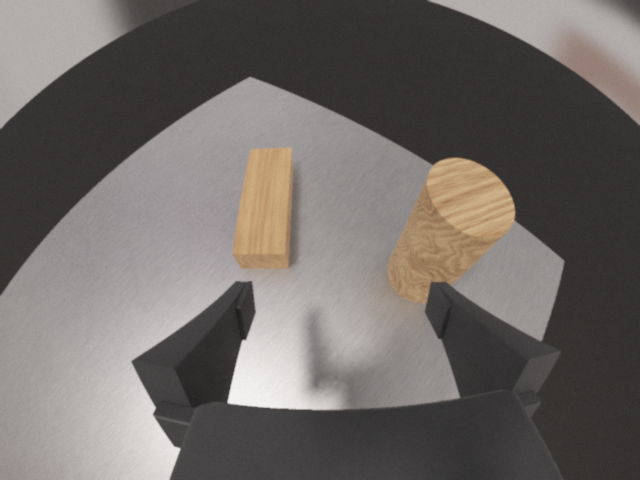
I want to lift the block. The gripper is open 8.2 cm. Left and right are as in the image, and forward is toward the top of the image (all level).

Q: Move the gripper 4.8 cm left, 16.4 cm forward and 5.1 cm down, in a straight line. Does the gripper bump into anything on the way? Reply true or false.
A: false

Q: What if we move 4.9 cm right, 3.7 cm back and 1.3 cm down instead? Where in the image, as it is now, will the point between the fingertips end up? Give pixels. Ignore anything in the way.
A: (440, 373)

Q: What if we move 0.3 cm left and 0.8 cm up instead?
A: (336, 293)

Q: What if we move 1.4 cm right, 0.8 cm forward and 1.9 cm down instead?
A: (366, 294)

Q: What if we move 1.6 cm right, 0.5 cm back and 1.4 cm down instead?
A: (372, 315)

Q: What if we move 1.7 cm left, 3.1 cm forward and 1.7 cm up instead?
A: (306, 221)

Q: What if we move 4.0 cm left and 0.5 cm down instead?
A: (257, 300)

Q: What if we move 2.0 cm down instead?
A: (339, 310)

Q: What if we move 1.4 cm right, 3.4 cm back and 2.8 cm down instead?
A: (366, 375)
